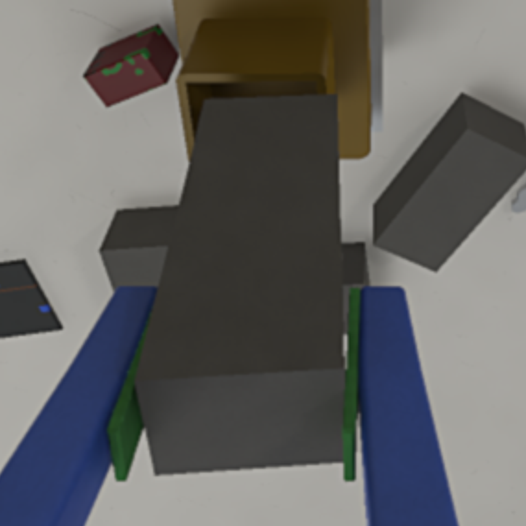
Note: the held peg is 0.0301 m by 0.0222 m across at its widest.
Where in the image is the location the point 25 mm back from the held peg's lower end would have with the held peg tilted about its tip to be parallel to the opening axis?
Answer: (258, 216)
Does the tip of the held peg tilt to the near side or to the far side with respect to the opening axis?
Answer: far side
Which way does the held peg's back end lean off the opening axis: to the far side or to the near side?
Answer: near side
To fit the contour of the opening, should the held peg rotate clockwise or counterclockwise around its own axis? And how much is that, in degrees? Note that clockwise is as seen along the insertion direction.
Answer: 1° counterclockwise
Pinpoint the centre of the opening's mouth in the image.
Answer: (254, 121)
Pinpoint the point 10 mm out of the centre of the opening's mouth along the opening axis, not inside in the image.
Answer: (248, 148)
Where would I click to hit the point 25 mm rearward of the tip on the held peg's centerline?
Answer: (266, 214)
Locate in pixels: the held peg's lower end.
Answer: (274, 136)
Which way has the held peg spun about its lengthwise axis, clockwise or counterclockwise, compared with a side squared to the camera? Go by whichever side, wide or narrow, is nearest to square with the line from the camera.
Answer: counterclockwise
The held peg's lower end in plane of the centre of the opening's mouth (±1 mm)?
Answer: no
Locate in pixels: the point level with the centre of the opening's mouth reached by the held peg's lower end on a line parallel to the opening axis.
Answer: (278, 113)
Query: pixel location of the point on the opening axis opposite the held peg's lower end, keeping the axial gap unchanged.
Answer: (249, 144)
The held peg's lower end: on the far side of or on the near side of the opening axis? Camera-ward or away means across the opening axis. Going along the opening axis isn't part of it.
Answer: near side
